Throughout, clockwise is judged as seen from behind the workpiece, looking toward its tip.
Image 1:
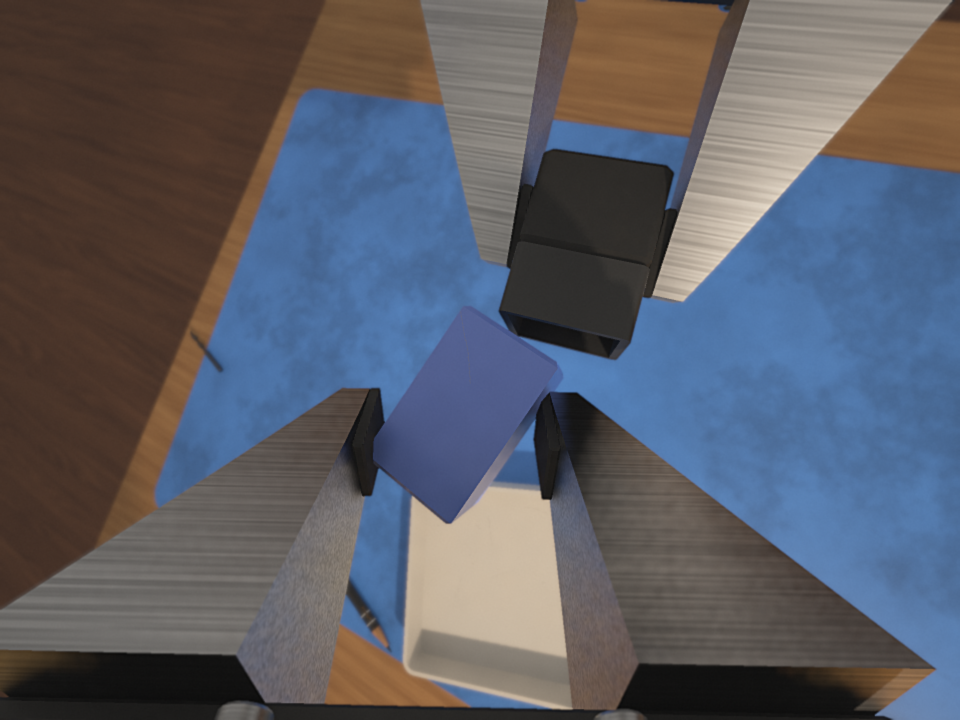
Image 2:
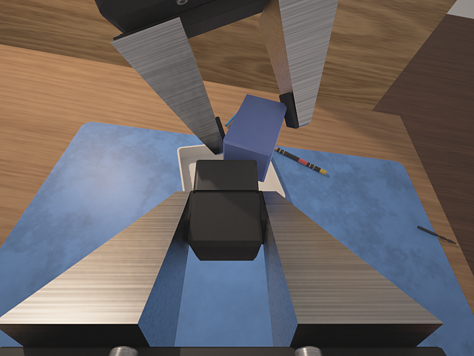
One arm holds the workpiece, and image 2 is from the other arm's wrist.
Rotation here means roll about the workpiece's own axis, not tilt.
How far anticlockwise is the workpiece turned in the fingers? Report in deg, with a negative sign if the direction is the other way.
17
